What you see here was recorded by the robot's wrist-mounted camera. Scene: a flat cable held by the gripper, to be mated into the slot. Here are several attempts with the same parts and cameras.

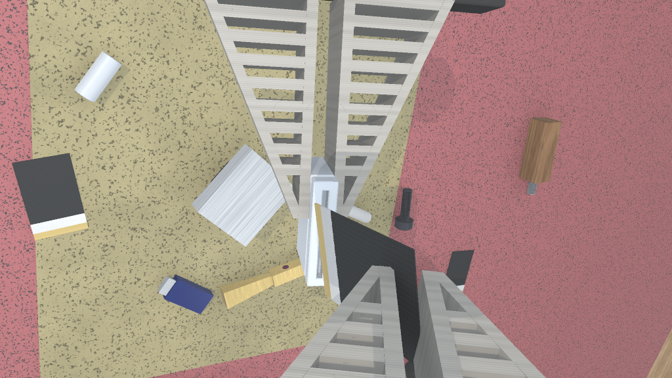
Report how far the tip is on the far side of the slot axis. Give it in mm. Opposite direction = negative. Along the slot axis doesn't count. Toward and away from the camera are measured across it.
-1.0

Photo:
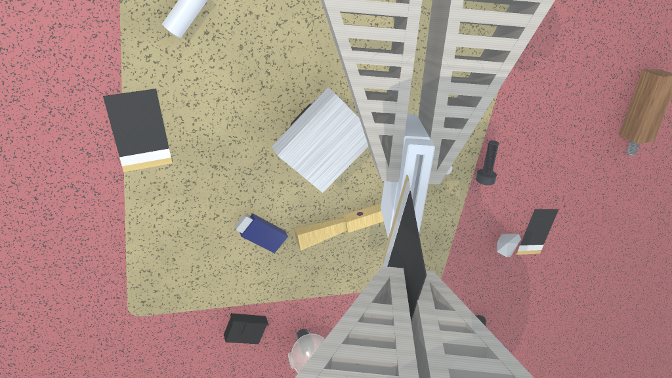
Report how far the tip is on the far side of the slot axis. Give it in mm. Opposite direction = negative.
3.1

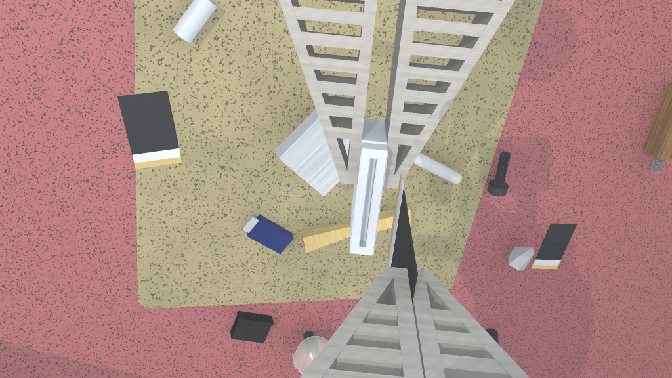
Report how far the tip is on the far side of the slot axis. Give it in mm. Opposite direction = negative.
3.1

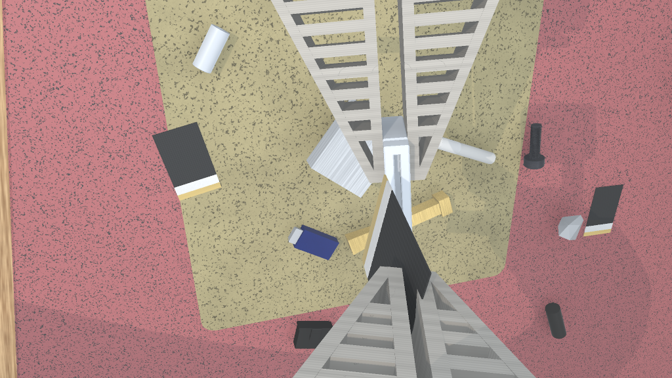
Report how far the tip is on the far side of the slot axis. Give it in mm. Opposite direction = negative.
0.2

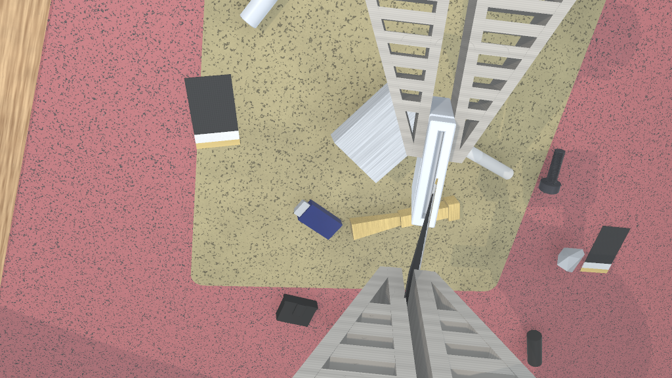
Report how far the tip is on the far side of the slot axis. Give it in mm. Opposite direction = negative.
8.1

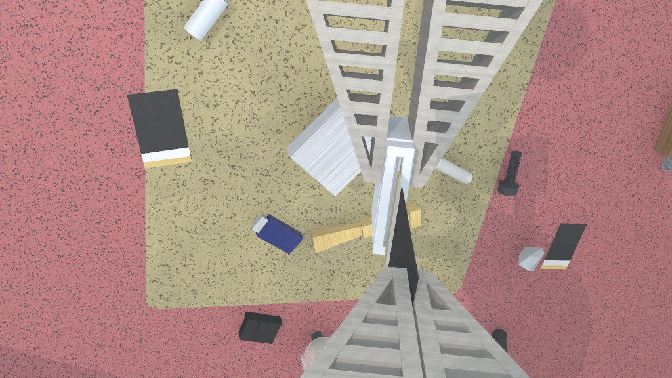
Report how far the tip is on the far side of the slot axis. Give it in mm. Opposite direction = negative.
2.8

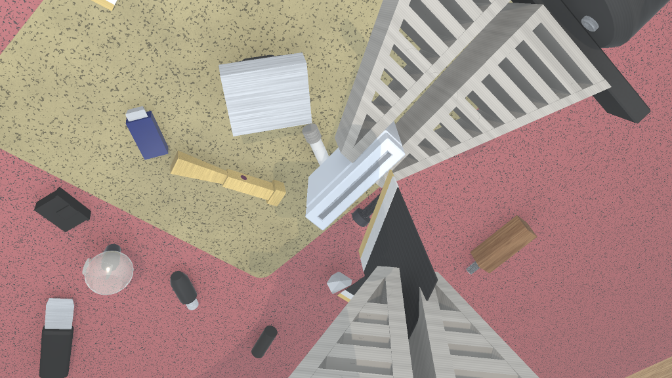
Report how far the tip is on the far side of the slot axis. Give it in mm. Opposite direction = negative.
5.5

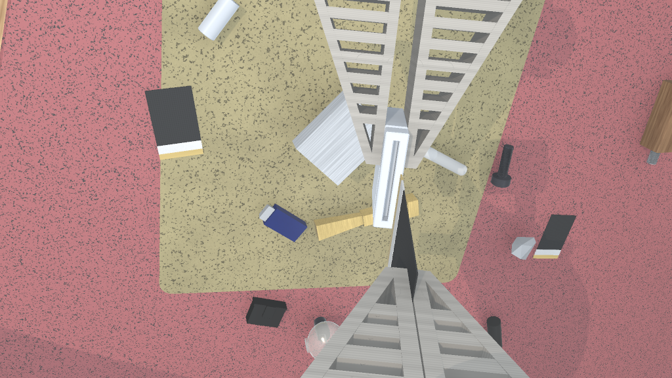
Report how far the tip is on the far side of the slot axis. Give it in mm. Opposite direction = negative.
0.0
